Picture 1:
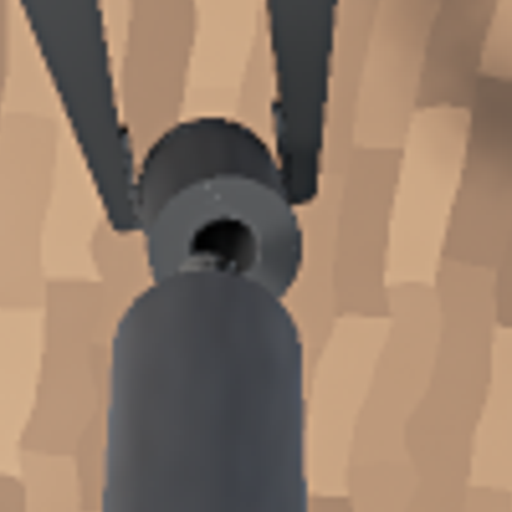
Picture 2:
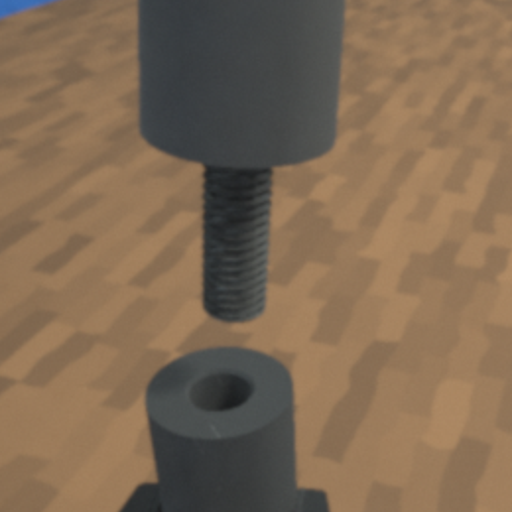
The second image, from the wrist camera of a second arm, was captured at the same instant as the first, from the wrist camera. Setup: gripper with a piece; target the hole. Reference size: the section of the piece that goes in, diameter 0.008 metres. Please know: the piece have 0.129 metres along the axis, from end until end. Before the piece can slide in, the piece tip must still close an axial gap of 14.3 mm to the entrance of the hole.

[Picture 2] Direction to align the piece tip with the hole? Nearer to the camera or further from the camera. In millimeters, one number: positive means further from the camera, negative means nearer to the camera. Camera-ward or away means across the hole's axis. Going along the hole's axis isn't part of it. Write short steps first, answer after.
Picture 2: leading end at (234, 307), hole at (219, 389)
Picture 1: leading end at (207, 281), hole at (225, 250)
Let g be the gap along the axis, d the offset away from picture 2's camera, and s the offset to the right in picture 2
s ≈ 2.7 mm
In picture 2 it looks 9.8 mm out along the axis: 0.79 g + 0.61 d - 0.01 s = 9.8
In picture 1 it looks 3.0 mm out along the axis: 0.35 g + 0.93 d + 0.11 s = 3.0
Solving: g = 14.4 mm, d = -2.5 mm
Final answer: 2.5
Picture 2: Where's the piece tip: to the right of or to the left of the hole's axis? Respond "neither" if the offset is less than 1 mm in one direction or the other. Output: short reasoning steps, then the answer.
Leading end at (234, 307), hole at (219, 389)
Gap along the axis ≈ 14.3 mm
Pushed straight in, it lands at (241, 398)
Its miss has a component of 20.6 px to the right
Scale that way ≈ 7.55 px/mm
Offset = 20.6 / 7.55 = 2.7 mm
Final answer: right
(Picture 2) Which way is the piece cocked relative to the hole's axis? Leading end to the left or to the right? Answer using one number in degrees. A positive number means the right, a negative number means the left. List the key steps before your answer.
Leading end at (234, 307)
30 mm back along its center line: (241, 61)
If it were straight, that would be at (215, 61)
The difference has a component of 26.1 px to the right
At about 9.74 px/mm, that's 26.1 / 9.74 = 2.7 mm
Its rear end leans asin(2.7 / 30) = 5° that way, so its leading end points to the left
Final answer: -5
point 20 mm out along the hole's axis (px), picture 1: (239, 306)
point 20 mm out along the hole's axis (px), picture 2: (207, 259)
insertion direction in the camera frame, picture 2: [0.00, 0.85, 0.53]
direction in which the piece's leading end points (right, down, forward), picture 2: [-0.09, 0.85, 0.52]
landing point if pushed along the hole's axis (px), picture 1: (199, 242)
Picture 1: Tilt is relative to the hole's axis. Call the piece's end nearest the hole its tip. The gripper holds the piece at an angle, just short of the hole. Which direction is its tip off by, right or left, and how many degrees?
Right, 5 degrees
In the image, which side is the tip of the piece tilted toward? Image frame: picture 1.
Right
